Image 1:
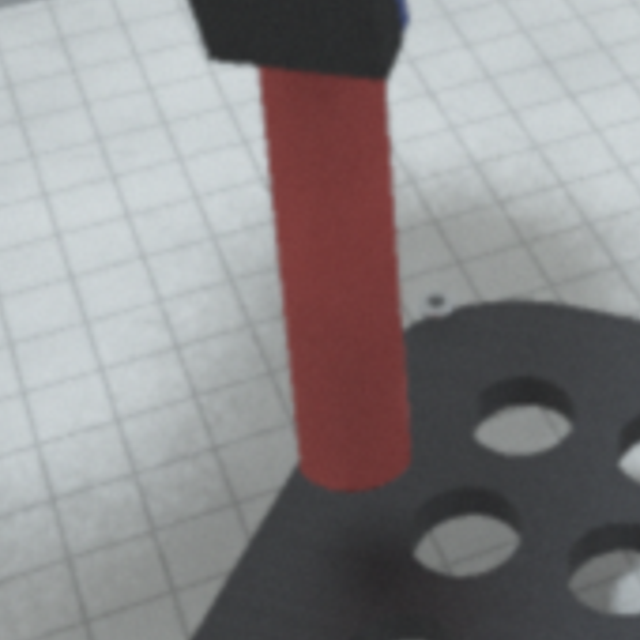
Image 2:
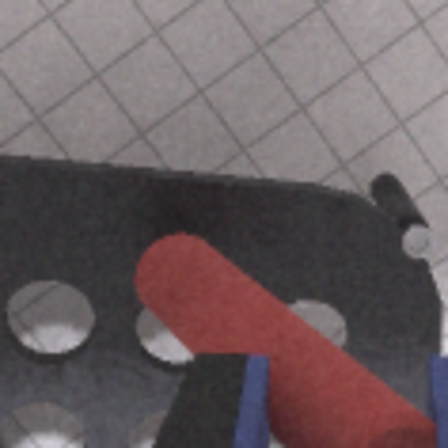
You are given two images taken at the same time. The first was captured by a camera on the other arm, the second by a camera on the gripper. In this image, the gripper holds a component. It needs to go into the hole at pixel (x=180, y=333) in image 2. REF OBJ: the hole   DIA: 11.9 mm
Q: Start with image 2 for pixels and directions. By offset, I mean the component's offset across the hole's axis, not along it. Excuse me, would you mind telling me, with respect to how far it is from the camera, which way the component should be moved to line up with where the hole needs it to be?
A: Farther from the camera
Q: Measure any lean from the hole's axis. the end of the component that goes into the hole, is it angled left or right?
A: left
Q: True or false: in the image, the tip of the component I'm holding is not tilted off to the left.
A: False
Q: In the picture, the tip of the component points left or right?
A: left
